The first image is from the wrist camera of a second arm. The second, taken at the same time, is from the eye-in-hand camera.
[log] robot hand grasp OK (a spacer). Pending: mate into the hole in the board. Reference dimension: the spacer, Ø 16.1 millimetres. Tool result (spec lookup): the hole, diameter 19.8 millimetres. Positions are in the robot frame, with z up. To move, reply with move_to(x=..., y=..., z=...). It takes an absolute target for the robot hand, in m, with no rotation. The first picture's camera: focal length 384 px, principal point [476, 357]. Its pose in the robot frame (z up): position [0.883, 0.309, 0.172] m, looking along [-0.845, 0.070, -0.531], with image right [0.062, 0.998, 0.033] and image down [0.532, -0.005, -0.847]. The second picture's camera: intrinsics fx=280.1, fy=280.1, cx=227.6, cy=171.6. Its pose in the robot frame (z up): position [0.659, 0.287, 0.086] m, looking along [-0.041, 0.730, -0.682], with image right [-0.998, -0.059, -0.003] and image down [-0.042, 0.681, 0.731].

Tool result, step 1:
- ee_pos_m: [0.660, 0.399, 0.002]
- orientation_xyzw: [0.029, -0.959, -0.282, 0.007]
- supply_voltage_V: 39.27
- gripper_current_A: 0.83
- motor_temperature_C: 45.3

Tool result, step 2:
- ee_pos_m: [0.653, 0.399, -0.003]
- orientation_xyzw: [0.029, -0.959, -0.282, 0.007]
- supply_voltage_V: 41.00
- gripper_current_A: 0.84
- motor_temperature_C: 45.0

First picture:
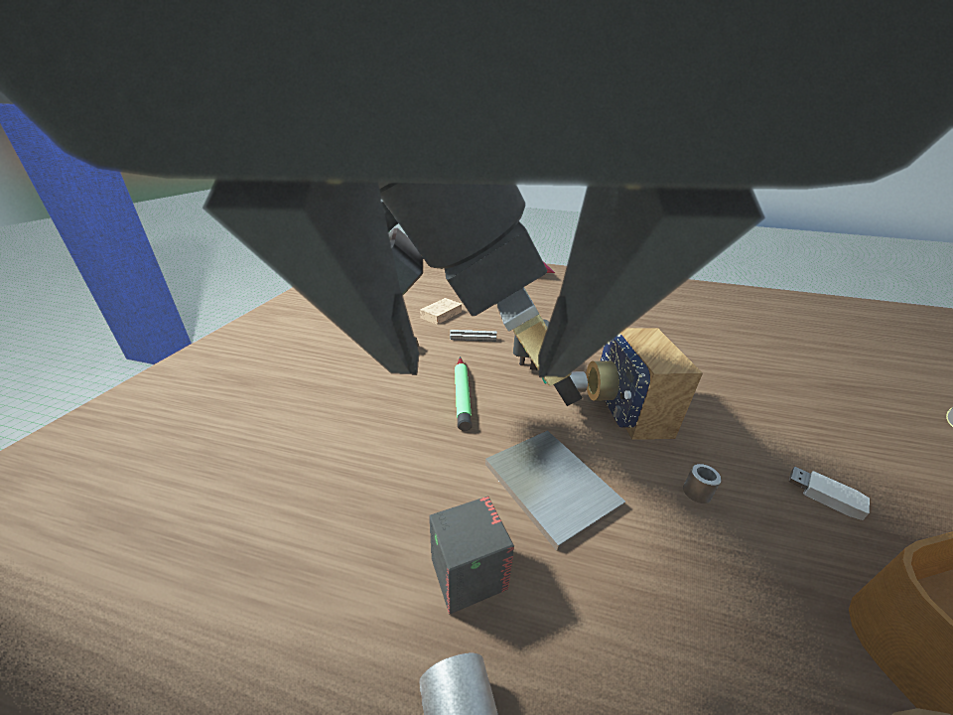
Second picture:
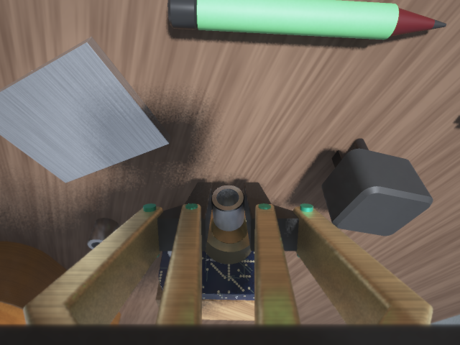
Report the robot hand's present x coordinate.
0.653 m

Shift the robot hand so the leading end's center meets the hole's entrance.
move_to(x=0.652, y=0.407, z=-0.003)
